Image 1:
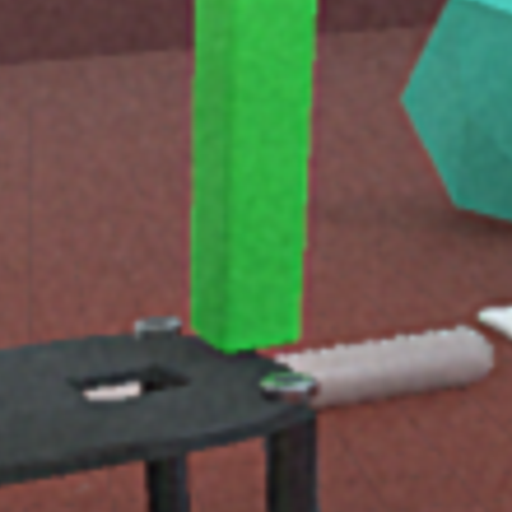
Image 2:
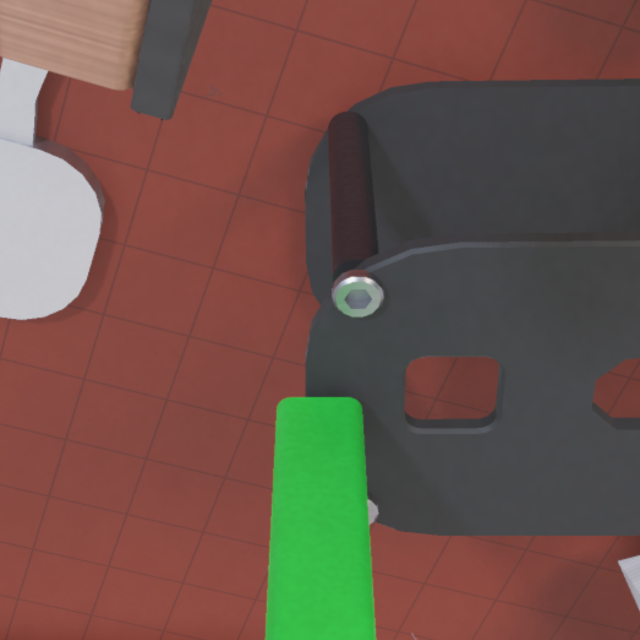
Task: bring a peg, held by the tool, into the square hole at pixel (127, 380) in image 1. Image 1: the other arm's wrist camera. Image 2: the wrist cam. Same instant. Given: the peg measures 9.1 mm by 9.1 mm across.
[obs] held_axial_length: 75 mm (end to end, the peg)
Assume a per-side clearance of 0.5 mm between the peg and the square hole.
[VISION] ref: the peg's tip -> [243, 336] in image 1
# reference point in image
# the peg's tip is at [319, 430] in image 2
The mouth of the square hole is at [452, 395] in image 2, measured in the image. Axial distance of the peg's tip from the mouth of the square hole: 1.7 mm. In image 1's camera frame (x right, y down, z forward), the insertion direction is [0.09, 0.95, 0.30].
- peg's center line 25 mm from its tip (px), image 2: [320, 592]
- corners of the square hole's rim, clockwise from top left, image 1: [62, 377], [154, 362], [195, 383], [98, 399]

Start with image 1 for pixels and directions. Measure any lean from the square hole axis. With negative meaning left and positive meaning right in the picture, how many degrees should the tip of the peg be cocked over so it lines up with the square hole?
4°

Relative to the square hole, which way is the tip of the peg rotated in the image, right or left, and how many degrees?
Left, 4 degrees

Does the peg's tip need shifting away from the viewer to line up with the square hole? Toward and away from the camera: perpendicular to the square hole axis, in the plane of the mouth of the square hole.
no
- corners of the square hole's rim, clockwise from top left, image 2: [406, 359], [503, 359], [496, 430], [404, 431]

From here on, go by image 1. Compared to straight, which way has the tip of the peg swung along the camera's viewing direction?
Away from the camera

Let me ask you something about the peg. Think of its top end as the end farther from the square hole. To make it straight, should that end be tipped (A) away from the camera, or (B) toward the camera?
A
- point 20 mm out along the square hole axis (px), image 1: [114, 179]
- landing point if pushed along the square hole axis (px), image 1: [244, 352]
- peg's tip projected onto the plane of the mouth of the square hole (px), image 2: [319, 419]
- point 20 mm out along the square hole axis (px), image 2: [474, 539]

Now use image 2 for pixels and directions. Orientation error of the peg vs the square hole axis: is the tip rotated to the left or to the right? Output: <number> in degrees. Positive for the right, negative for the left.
0

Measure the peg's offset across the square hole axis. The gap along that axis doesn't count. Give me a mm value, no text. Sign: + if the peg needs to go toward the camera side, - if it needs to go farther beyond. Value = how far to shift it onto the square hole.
2

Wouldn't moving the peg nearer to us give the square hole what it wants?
Yes
